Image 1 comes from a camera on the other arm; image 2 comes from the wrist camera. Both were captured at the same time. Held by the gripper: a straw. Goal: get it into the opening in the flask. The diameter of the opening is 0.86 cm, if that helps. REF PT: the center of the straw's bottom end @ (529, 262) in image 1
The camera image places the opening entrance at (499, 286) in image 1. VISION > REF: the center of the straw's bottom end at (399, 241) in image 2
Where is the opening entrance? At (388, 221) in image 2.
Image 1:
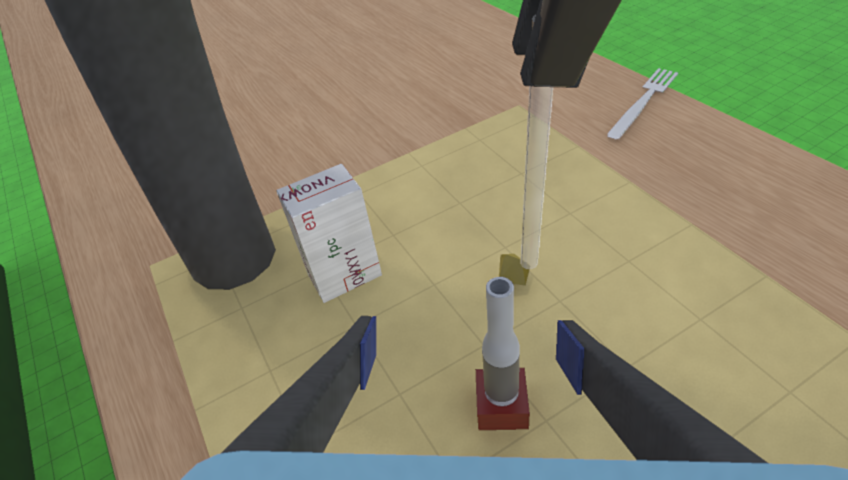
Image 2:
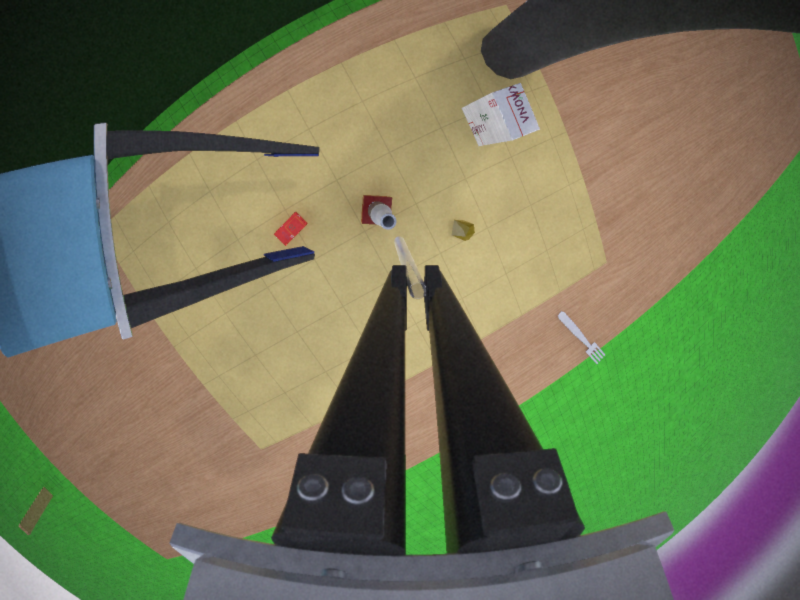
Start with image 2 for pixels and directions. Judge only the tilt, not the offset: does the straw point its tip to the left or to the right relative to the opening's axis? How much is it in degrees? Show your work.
Tip at (399, 241)
50 mm back along its center line: (405, 257)
If it were straight, that would be at (412, 257)
The difference has a component of 7.3 px to the left
At about 1.72 px/mm, that's 7.3 / 1.72 = 4.2 mm
Its rear end leans asin(4.2 / 50) = 5° that way, so its tip points to the right
=> right, 5 degrees

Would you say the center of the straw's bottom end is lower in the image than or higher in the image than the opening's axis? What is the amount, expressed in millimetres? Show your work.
Tip at (399, 241), opening at (388, 221)
Gap along the axis ≈ 5.5 mm
Pushed straight in, it lands at (398, 240)
Its miss has a component of 18.9 px toward the bottom of the picture
Scale that way ≈ 1.37 px/mm
Offset = 18.9 / 1.37 = 13.8 mm
=> lower, 13.8 mm

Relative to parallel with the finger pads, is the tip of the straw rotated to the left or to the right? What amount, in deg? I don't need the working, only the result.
left, 5 degrees

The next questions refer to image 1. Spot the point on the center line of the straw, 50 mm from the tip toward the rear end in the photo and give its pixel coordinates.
(534, 177)

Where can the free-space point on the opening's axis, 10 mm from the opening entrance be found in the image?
(499, 271)

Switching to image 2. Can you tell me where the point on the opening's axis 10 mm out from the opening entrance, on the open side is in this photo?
(390, 223)

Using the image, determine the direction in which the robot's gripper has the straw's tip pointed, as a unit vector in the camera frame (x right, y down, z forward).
[-0.08, -0.32, 0.94]

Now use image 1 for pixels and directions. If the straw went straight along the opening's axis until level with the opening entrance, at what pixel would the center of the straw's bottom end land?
(528, 270)

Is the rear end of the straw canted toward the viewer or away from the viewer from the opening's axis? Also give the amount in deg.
toward, 5 degrees

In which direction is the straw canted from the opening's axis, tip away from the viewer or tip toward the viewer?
away
